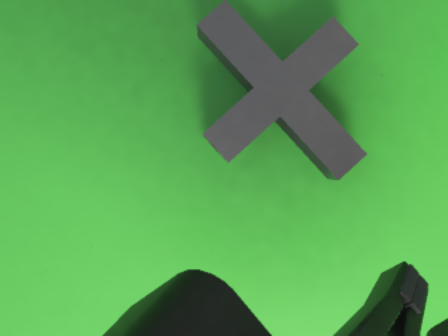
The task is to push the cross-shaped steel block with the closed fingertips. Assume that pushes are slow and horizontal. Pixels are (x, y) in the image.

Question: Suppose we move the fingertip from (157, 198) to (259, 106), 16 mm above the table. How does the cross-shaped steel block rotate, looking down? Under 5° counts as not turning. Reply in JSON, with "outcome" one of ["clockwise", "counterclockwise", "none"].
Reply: {"outcome": "none"}
